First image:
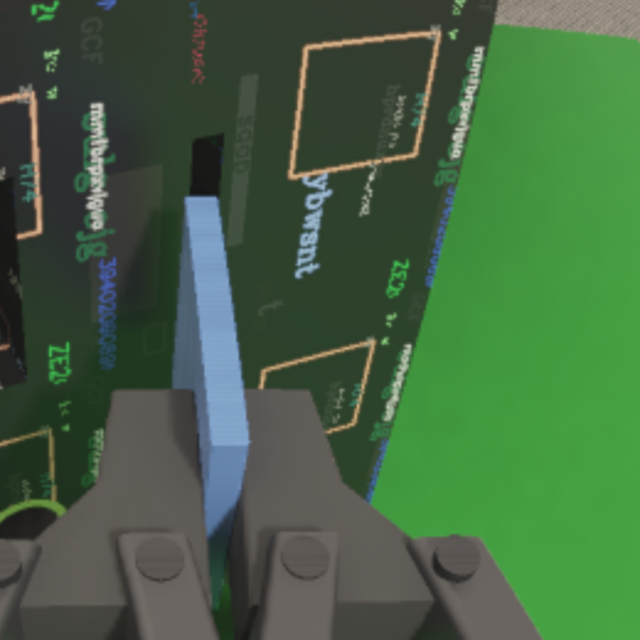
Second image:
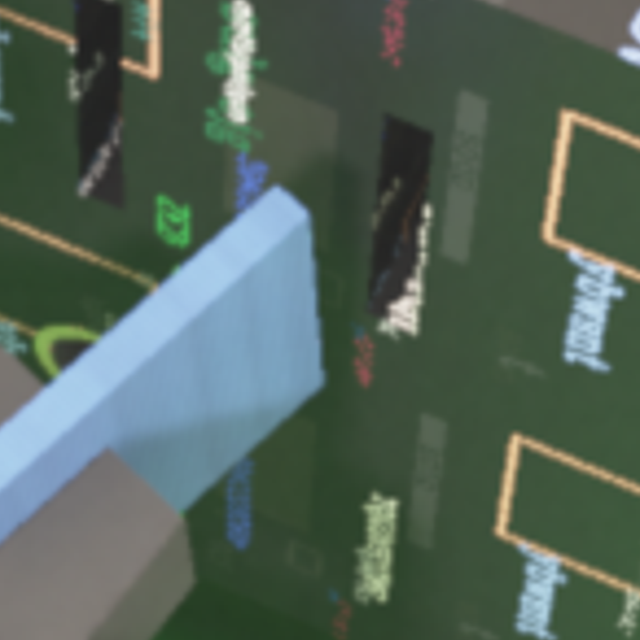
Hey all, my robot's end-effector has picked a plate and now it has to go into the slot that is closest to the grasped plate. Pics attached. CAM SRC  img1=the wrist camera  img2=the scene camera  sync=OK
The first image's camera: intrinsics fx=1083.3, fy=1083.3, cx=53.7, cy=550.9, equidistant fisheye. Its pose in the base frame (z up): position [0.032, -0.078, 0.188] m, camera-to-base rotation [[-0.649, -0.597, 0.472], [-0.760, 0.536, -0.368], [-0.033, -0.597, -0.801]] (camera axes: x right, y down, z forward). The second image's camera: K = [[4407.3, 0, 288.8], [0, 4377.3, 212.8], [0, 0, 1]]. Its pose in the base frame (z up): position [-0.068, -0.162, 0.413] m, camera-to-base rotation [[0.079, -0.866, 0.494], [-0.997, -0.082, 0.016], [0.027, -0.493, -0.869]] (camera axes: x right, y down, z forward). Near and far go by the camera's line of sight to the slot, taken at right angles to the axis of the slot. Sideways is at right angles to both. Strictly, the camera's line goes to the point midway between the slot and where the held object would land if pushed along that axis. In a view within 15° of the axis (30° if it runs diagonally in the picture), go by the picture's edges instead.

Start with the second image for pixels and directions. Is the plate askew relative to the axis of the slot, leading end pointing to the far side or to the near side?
Near side

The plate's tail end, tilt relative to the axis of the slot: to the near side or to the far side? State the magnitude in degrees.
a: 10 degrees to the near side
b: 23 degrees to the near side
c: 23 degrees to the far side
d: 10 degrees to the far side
d

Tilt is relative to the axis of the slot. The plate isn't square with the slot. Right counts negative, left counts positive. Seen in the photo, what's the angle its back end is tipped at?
19°

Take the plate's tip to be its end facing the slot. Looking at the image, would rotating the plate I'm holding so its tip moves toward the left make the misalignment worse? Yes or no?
No

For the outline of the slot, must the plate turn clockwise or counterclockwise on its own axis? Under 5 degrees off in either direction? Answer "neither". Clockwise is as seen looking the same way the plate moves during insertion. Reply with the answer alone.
neither

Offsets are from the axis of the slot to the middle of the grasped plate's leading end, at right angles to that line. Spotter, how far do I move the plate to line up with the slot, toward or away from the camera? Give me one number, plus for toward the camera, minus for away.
+2.1 mm

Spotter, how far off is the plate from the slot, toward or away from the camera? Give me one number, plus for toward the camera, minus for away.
-2.1 mm
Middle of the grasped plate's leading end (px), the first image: (192, 294)
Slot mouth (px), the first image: (201, 243)
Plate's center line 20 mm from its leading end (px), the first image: (204, 418)
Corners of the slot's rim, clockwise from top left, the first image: (192, 138), (224, 132), (207, 333), (180, 340)
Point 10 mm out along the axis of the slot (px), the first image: (235, 288)
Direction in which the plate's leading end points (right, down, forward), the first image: [0.01, -0.85, 0.52]
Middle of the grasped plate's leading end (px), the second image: (301, 287)
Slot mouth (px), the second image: (398, 226)
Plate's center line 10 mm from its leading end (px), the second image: (212, 367)
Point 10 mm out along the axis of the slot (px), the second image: (347, 323)
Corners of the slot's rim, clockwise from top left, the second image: (384, 111), (434, 132), (412, 332), (366, 313)
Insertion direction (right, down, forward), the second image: [0.42, -0.78, 0.46]
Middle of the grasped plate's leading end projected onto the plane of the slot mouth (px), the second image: (343, 210)
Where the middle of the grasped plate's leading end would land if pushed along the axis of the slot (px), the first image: (166, 258)
